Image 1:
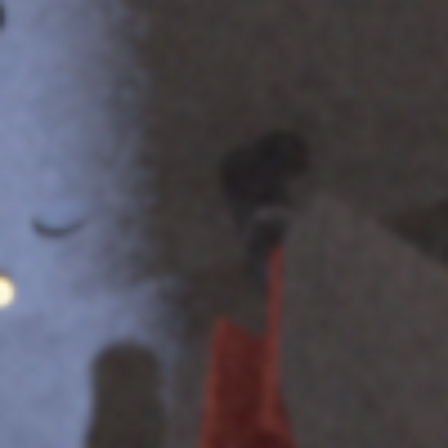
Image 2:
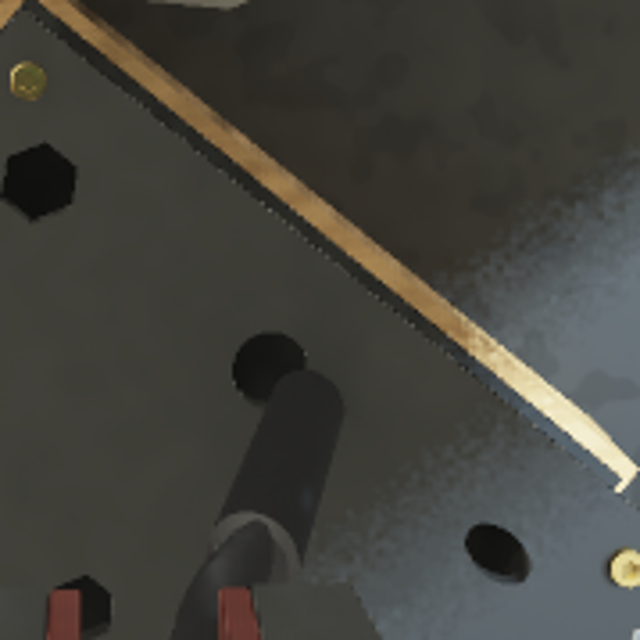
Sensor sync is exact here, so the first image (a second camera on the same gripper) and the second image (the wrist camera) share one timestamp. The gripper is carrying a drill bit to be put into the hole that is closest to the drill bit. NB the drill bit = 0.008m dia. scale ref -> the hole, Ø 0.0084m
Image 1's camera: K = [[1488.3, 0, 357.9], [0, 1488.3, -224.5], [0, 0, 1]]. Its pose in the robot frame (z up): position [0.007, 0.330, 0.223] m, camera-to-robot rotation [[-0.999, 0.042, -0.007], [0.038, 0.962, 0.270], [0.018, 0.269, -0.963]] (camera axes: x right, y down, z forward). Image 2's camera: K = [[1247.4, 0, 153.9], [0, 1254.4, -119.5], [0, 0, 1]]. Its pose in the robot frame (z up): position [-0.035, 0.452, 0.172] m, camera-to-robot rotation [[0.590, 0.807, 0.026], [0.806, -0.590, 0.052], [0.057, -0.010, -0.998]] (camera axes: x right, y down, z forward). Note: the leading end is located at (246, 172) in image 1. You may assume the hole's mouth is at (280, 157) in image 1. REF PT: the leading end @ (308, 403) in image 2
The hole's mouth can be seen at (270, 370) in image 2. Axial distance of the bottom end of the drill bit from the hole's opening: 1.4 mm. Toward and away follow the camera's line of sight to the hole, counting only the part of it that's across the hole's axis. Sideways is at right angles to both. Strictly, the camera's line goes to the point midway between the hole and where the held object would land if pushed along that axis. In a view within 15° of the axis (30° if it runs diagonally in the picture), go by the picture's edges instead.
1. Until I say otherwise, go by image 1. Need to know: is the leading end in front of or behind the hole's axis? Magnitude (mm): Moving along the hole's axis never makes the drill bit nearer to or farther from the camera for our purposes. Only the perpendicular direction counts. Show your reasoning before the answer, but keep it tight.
Image 1: leading end at (246, 172), hole at (280, 157)
Image 2: leading end at (308, 403), hole at (270, 370)
Let g be the gap along the axis, d the offset away from image 1's camera, and s the offset to the right in image 1
s ≈ -4.6 mm
In image 1 it looks 2.3 mm out along the axis: 0.5 g + 0.87 d + 0.02 s = 2.3
In image 2 it looks 2.5 mm across the axis (right is positive): 0.99 d - 0.13 s = 2.5
Solving: g = 1.4 mm, d = 1.9 mm
=> 1.9 mm behind

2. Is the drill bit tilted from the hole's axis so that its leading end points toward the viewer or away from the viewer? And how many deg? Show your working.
Leading end at (246, 172)
30 mm back along its center line: (273, 235)
If it were straight, that would be at (232, 303)
The difference has a component of 63.1 px toward the viewer
At about 7.29 px/mm, that's 63.1 / 7.29 = 8.7 mm
Its rear end leans asin(8.7 / 30) = 17° that way, so its leading end points away from the viewer
=> 17° away

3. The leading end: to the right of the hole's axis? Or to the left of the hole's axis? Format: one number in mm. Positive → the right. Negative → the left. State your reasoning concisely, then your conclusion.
Leading end at (246, 172), hole at (280, 157)
Gap along the axis ≈ 1.4 mm
Pushed straight in, it lands at (246, 167)
Its miss has a component of 33.0 px to the left
Scale that way ≈ 7.13 px/mm
Offset = 33.0 / 7.13 = 4.6 mm
=> -4.6

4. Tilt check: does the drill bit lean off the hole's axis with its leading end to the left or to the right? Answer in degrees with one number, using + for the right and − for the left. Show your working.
Leading end at (246, 172)
30 mm back along its center line: (273, 235)
If it were straight, that would be at (232, 303)
The difference has a component of 35.1 px to the right
At about 8.35 px/mm, that's 35.1 / 8.35 = 4.2 mm
Its rear end leans asin(4.2 / 30) = 8° that way, so its leading end points to the left
=> -8

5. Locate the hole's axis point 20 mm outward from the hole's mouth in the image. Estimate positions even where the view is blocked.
(275, 238)

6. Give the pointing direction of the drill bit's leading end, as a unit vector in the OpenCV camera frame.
[-0.18, 0.01, 0.98]

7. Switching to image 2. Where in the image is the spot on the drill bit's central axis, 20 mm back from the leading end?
(277, 491)

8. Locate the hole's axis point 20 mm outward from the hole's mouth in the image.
(302, 452)

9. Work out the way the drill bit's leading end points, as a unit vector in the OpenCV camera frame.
[0.27, -0.01, 0.96]

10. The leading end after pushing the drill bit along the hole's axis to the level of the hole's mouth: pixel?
(306, 398)
